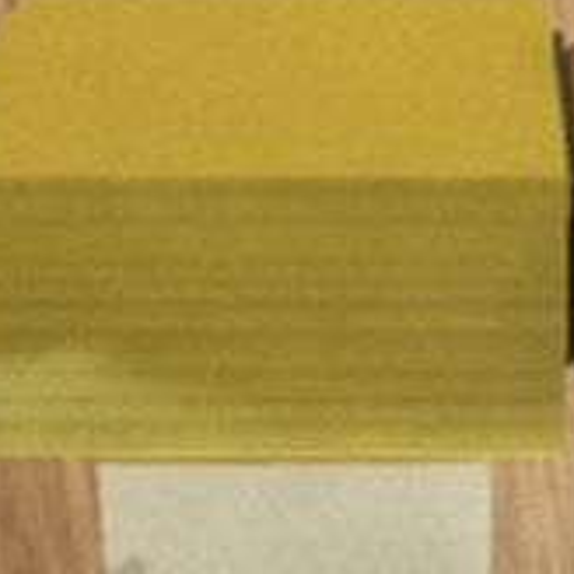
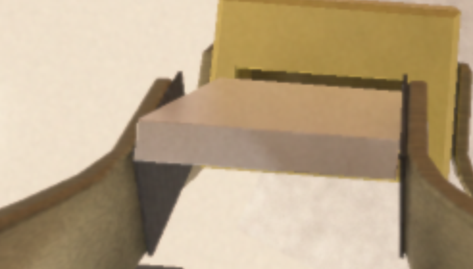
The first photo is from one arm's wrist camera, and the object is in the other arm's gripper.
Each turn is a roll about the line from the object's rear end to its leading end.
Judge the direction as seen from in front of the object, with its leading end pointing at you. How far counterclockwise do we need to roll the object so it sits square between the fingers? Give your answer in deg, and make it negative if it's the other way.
-4
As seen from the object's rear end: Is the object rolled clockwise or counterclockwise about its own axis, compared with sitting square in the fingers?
clockwise
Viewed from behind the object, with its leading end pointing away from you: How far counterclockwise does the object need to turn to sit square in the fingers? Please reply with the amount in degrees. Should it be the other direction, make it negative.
4
